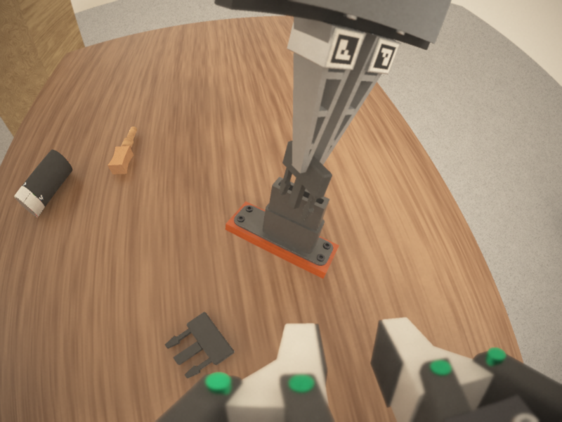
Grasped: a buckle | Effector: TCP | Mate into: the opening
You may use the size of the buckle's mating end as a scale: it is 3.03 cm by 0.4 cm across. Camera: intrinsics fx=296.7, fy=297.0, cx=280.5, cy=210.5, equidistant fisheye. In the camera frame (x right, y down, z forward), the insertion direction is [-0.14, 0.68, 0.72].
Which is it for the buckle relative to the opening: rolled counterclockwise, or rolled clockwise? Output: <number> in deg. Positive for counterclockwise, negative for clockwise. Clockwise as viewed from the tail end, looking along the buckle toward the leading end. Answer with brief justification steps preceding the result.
Across its leading end, its midline runs from [281, 191] to [306, 221]
Matched to the opening, that would run from [273, 196] to [313, 215]
So it's rolled about 31° clockwise
Final answer: -31
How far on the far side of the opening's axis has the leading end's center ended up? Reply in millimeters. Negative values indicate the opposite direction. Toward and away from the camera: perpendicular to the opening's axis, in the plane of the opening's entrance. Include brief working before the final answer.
Leading end at [293, 205], opening at [300, 192]
Gap along the axis ≈ 0.4 mm
Pushed straight in, it lands at [293, 206]
Its miss has a component of 15.4 px to the near side
Scale that way ≈ 1.09 px/mm
Offset = 15.4 / 1.09 = 14.1 mm
Final answer: -14.1
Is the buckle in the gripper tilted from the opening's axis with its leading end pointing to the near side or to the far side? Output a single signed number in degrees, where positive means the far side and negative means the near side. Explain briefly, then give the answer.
Leading end at [293, 205]
20 mm back along its center line: [301, 180]
If it were straight, that would be at [299, 180]
The difference has a component of 1.5 px to the far side
At about 1.12 px/mm, that's 1.5 / 1.12 = 1.3 mm
Its tail end leans asin(1.3 / 20) = 4° that way, so its leading end points to the near side
Final answer: -4
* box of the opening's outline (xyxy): [277, 180, 324, 204]
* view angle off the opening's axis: 49 degrees
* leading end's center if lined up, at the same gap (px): [301, 191]
